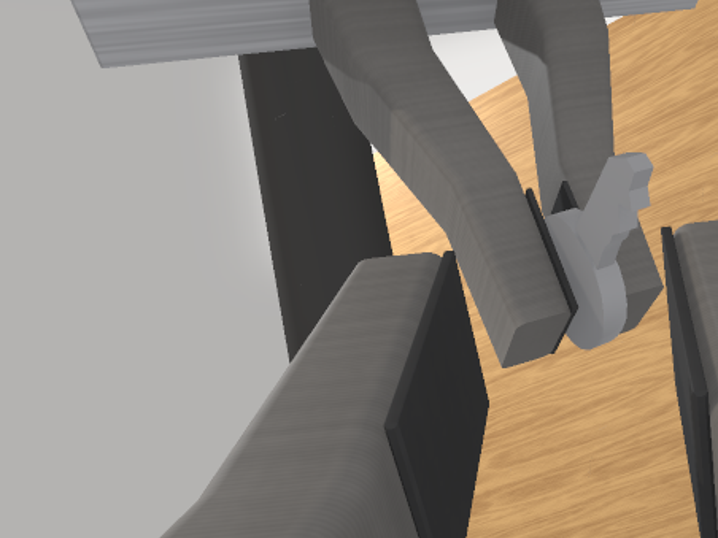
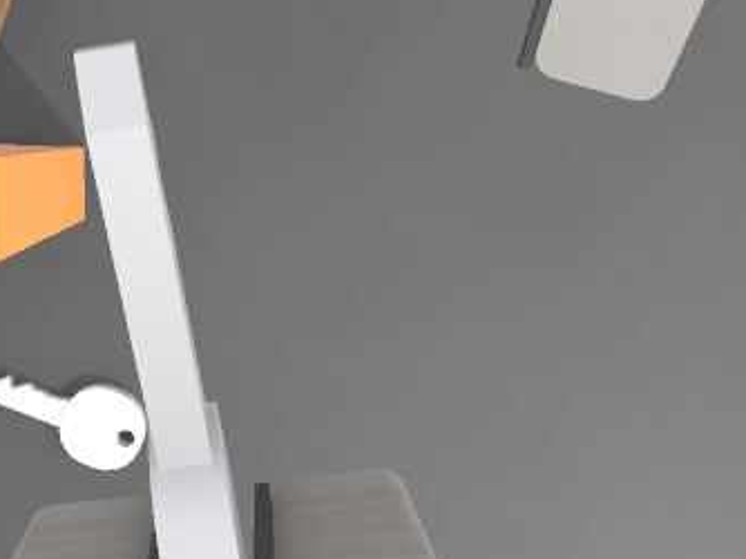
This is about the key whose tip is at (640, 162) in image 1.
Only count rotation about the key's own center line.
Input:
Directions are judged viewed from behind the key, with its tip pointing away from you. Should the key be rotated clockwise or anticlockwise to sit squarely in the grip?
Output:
anticlockwise

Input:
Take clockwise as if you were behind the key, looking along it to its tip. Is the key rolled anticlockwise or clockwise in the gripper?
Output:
clockwise

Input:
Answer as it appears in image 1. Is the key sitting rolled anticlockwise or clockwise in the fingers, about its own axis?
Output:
anticlockwise

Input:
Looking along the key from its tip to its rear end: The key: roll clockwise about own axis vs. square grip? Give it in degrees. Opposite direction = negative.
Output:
-5
